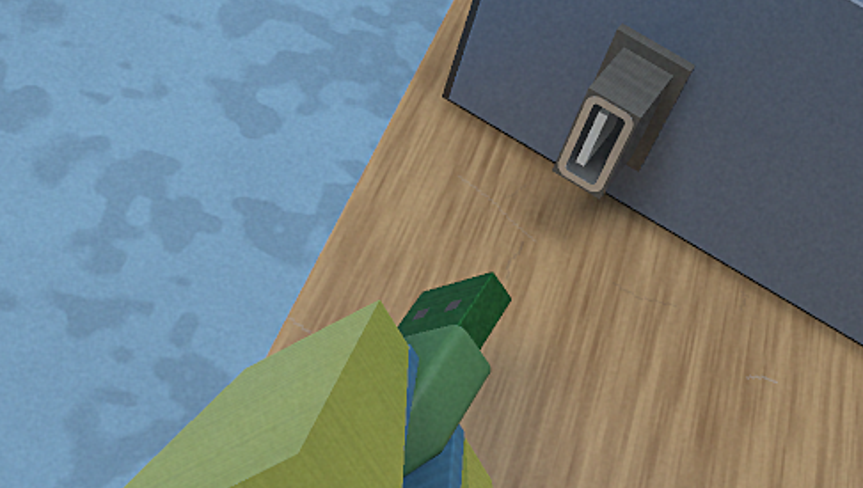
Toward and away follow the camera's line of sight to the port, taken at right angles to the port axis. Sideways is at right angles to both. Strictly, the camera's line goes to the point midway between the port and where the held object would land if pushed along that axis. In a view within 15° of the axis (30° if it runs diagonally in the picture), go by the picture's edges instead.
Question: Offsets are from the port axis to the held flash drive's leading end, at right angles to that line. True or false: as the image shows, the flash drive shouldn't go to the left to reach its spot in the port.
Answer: True
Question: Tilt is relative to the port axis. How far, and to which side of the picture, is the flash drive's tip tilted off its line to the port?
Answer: 4° to the left
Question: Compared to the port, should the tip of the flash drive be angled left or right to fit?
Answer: Right.
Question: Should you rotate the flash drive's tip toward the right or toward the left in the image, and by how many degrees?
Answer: Toward the right, 4°
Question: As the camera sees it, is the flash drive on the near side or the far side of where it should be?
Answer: the far side
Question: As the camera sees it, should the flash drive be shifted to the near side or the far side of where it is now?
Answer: the near side
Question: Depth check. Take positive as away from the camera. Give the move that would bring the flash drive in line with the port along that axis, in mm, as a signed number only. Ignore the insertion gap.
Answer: -0.7
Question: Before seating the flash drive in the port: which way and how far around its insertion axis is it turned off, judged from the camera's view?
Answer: clockwise 38°
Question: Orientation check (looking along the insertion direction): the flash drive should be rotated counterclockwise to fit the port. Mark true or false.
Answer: True
